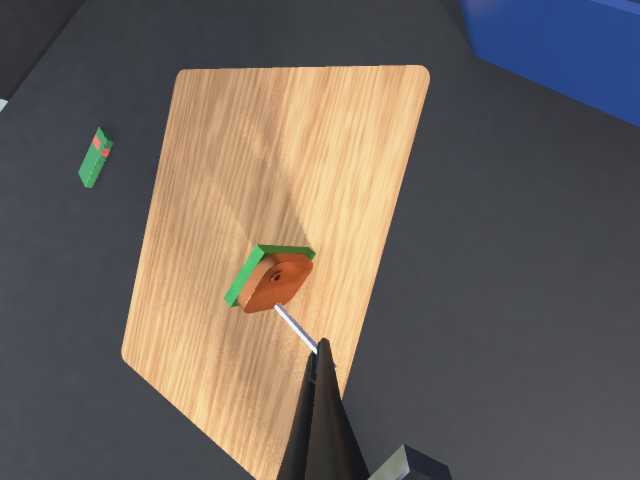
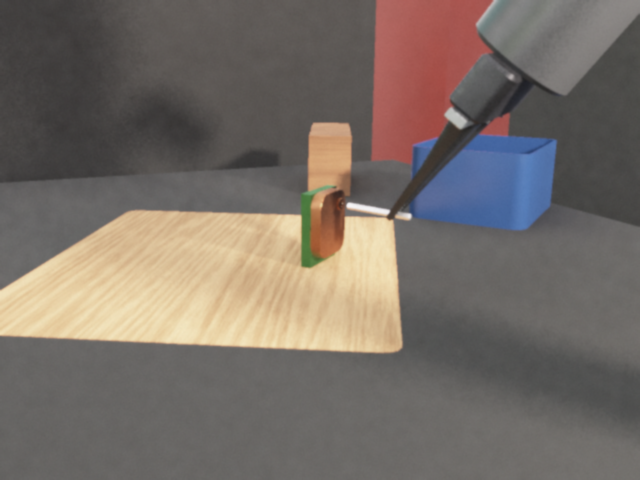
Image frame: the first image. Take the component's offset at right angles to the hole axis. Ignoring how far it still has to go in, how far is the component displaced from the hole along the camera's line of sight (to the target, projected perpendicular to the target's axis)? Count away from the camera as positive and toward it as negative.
+4.1 mm

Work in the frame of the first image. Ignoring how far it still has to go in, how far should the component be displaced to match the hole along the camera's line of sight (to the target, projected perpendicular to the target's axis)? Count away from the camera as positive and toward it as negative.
-4.1 mm

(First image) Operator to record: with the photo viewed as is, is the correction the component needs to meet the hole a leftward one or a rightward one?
Rightward

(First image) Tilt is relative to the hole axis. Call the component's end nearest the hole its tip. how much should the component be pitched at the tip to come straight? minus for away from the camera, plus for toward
-3.2°

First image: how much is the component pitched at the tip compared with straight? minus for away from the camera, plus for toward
+3.2°

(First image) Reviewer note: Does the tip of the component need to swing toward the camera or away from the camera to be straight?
The tip needs to swing 3.2° away from the camera.
